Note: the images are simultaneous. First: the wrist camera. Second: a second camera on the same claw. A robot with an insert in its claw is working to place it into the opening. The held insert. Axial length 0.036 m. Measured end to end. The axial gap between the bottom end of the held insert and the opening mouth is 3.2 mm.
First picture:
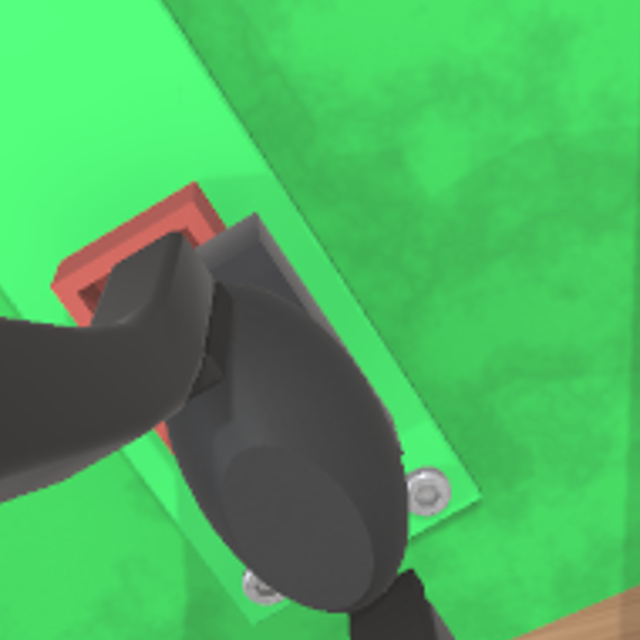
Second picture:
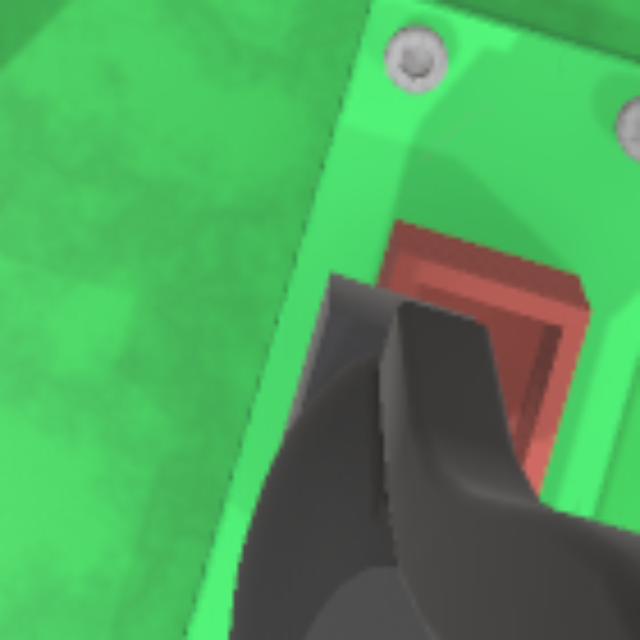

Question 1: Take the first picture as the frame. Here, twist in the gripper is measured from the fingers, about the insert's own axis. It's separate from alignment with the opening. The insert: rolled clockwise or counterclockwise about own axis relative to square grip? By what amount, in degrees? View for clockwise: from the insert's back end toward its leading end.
counterclockwise, 0.1°
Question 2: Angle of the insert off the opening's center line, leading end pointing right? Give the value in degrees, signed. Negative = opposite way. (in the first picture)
-2.2
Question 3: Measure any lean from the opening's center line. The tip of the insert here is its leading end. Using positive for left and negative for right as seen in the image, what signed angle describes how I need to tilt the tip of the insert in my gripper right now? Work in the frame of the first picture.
-2.2°
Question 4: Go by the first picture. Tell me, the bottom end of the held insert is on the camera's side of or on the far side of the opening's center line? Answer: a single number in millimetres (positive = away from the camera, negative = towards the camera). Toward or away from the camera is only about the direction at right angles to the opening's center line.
-4.1
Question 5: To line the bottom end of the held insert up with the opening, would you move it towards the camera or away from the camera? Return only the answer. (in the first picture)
away
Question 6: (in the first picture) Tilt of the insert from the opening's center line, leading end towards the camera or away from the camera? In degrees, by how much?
towards, 1.2°
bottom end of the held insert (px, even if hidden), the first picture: [272, 342]
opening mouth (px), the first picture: [204, 363]
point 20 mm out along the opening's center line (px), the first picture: [199, 452]
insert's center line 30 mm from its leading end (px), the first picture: [293, 491]
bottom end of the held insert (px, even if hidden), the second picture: [356, 447]
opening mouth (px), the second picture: [442, 462]
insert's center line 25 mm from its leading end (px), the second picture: [359, 607]
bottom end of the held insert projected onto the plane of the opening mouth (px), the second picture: [355, 428]
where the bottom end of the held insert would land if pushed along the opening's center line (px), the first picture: [271, 330]
